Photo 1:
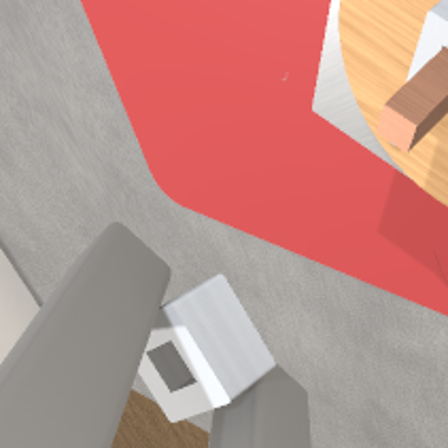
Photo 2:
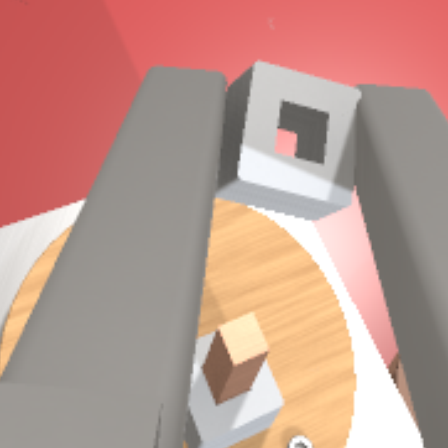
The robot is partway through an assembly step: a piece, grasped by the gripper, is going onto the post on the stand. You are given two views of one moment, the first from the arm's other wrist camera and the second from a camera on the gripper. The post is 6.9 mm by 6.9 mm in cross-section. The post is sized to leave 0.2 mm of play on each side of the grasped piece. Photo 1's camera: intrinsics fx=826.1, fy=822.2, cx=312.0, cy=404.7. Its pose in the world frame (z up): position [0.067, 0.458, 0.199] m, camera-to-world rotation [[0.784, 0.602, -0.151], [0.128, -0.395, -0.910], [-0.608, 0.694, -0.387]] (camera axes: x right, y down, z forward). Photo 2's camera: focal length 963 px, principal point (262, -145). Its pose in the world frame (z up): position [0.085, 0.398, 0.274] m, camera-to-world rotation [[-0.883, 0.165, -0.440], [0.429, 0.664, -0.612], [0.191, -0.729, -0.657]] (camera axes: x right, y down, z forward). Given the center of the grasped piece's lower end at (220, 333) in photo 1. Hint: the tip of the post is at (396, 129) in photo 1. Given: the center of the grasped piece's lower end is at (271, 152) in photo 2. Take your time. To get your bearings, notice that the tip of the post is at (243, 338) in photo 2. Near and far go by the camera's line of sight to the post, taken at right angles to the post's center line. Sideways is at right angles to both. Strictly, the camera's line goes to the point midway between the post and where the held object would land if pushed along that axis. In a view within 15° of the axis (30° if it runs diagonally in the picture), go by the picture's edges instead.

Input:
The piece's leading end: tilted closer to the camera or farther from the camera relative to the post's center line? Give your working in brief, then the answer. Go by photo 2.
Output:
Leading end at (271, 152)
10 mm back along its center line: (297, 135)
If it were straight, that would be at (285, 114)
The difference has a component of 11.1 px closer to the camera
At about 5.99 px/mm, that's 11.1 / 5.99 = 1.9 mm
Its tail end leans asin(1.9 / 10) = 11° that way, so its leading end points farther from the camera
So: farther
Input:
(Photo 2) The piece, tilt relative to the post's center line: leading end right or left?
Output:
left
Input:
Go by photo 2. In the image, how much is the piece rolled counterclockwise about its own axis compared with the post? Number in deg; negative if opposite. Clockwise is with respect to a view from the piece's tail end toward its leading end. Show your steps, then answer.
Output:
Across its leading end, its midline runs from (263, 210) to (278, 97)
Matched to the post, that would run from (291, 208) to (252, 97)
So it's rolled about 30° clockwise
So: -30
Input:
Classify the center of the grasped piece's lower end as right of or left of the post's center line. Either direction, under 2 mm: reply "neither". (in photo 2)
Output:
left
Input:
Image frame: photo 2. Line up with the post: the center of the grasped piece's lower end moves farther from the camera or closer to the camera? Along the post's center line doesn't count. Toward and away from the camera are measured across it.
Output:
closer
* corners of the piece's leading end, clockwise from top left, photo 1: (164, 303), (223, 271), (279, 365), (217, 388)
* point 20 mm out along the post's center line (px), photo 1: (326, 197)
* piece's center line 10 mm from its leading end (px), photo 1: (178, 362)
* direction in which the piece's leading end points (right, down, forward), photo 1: [0.57, -0.50, 0.65]
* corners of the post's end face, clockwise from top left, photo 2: (218, 326), (252, 311), (269, 349), (234, 365)
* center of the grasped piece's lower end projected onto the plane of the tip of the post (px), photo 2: (220, 288)
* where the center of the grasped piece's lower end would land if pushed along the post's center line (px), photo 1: (386, 165)
